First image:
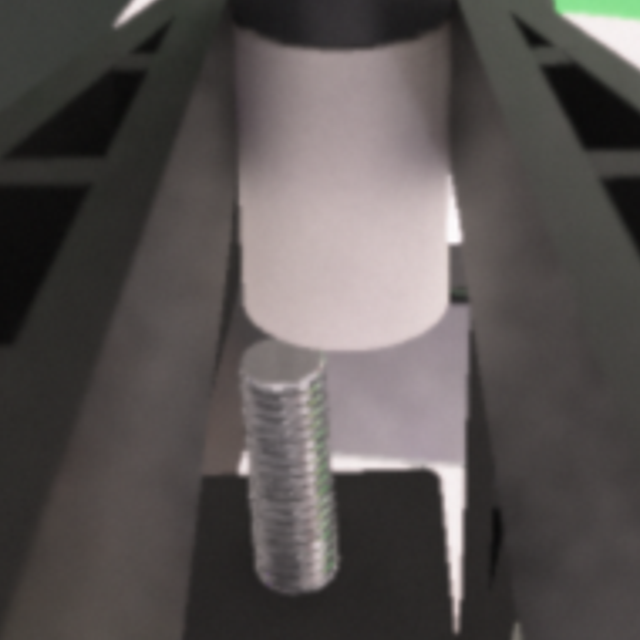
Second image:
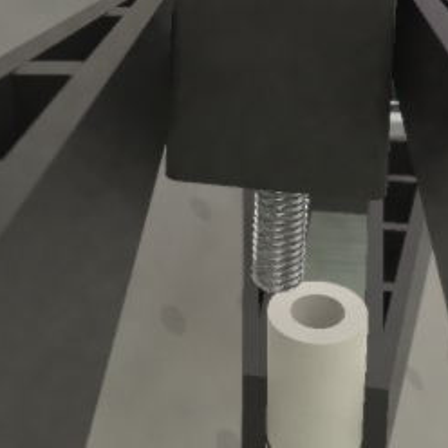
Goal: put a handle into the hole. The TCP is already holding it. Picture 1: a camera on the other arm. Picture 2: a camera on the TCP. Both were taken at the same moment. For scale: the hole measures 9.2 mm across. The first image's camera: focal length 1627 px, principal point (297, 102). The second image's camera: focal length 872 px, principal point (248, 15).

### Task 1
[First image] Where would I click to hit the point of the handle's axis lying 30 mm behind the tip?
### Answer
(301, 616)
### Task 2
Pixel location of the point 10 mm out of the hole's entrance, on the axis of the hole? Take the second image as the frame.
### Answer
(318, 258)
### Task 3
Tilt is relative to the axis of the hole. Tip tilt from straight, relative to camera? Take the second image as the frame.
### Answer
2° away from the camera.
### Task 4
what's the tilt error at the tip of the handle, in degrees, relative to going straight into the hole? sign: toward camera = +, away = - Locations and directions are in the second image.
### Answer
-2°
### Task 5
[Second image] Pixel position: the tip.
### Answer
(277, 278)
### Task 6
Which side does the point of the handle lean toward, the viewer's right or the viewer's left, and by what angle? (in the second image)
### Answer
The viewer's left, 2°
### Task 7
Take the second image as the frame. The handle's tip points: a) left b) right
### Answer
a
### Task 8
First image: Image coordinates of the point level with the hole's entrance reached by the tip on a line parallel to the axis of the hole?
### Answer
(278, 244)
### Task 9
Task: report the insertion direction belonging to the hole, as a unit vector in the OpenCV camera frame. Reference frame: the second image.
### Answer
[0.00, 0.95, 0.30]
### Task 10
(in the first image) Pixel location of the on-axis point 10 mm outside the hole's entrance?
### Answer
(347, 398)
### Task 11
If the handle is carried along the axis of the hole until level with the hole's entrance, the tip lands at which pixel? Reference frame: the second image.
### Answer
(276, 342)
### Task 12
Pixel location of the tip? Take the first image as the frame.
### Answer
(281, 359)
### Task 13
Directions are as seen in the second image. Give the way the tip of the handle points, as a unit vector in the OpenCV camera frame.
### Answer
[-0.03, 0.94, 0.33]
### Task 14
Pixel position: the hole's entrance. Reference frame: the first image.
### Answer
(345, 295)
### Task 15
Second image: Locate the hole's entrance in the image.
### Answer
(317, 311)
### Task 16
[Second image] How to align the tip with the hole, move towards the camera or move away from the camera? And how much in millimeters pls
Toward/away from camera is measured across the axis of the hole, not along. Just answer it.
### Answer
Away, 8 mm
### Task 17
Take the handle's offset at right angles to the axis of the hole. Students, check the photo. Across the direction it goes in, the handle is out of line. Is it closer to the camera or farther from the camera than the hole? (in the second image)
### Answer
Closer
